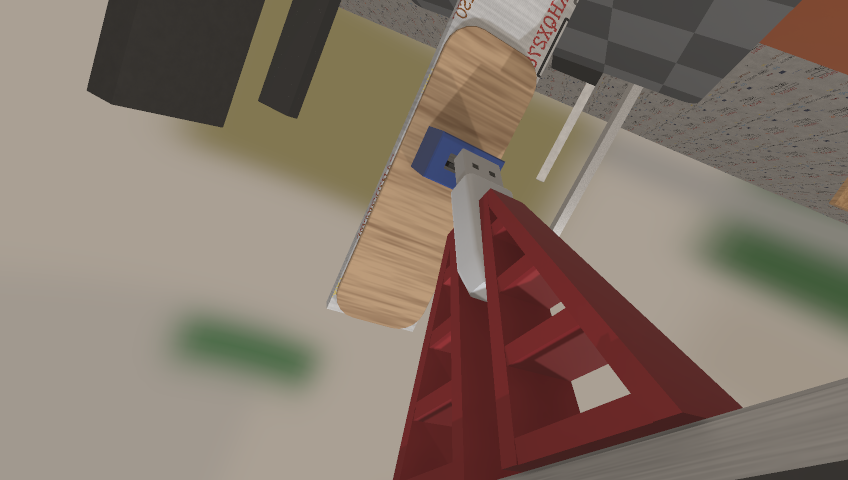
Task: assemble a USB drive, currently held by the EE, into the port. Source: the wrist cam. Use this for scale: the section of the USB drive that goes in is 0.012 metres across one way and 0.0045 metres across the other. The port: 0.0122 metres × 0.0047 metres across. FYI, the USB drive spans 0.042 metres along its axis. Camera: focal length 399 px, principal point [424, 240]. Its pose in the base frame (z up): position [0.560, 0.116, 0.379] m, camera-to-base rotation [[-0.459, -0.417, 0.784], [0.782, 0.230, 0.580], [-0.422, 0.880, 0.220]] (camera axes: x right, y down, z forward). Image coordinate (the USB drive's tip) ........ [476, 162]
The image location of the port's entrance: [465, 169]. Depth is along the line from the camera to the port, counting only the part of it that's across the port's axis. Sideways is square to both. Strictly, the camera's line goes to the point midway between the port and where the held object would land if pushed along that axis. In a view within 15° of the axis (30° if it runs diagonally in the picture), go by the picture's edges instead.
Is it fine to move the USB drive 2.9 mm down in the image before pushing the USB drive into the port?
Not yet. Tilt the USB drive's tail end 31° up in the image, pivoting on its tip. Then make that move, and slide it straight in.

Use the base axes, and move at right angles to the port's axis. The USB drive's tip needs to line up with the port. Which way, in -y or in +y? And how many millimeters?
+y, 0.1 mm

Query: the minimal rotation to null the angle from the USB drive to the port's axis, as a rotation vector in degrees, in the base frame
[8, -30, 1]

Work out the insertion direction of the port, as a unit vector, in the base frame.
[0.97, 0.24, 0.00]

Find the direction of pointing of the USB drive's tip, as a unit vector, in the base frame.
[0.83, 0.20, -0.52]
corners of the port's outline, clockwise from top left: [450, 152], [486, 169], [479, 184], [443, 168]
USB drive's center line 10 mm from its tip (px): [480, 187]
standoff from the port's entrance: 5.1 mm
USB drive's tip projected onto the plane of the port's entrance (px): [469, 159]
